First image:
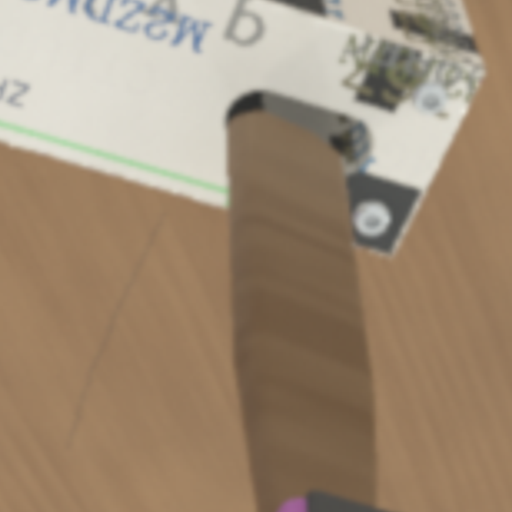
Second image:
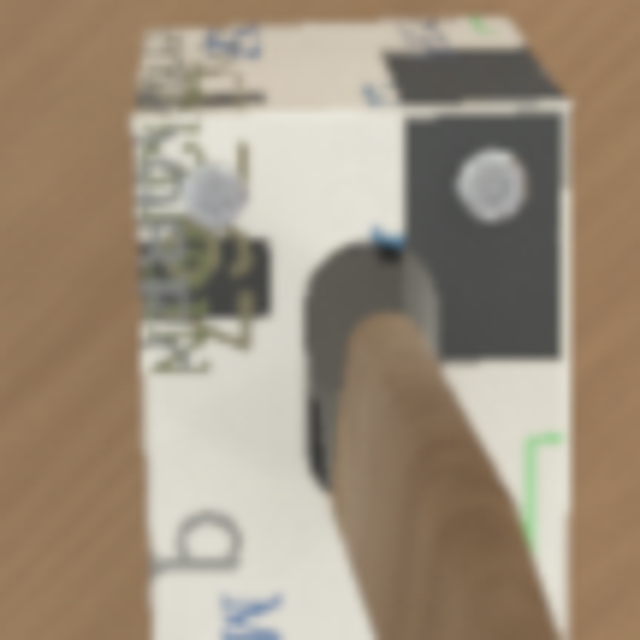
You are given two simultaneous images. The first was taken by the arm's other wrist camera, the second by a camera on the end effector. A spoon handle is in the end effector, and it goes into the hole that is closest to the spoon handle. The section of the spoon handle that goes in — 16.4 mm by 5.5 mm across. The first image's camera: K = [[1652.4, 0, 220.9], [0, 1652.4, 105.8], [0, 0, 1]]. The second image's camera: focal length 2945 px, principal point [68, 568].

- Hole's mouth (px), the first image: [299, 133]
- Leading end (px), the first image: [283, 131]
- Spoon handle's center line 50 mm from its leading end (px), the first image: [306, 394]
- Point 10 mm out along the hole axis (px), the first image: [304, 173]
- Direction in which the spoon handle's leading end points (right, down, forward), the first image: [-0.02, -0.54, 0.84]
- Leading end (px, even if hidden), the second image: [371, 411]
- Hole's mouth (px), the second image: [369, 377]
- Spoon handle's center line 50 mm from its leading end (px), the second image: [464, 627]
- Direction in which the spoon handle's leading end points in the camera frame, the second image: [-0.01, -0.29, 0.96]
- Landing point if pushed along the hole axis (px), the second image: [370, 409]
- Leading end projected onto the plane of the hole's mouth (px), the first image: [282, 128]
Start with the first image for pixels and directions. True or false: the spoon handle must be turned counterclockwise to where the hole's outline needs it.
True
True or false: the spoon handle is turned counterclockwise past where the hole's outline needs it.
False
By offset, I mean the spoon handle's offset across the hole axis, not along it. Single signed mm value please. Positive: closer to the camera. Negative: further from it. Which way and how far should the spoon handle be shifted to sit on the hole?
-1.0
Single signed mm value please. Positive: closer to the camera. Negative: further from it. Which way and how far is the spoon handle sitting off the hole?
1.0
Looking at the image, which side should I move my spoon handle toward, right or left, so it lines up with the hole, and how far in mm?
Right, 2.1 mm
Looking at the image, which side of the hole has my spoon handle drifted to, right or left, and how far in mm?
Left, 2.1 mm
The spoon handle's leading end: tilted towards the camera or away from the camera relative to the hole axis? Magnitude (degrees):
Towards, 3°
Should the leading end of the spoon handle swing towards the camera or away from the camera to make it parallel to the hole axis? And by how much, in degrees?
Away, 3°
